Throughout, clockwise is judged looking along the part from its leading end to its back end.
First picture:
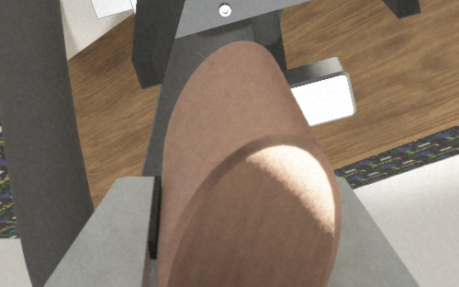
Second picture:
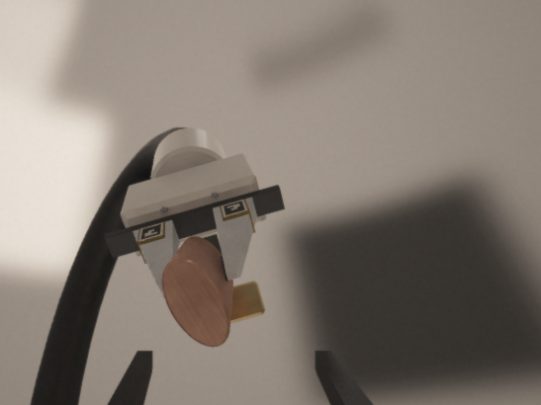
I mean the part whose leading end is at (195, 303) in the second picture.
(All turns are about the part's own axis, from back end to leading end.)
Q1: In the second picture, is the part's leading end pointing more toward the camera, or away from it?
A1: toward

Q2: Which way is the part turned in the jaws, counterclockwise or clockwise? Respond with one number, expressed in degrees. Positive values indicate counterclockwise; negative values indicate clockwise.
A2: 17
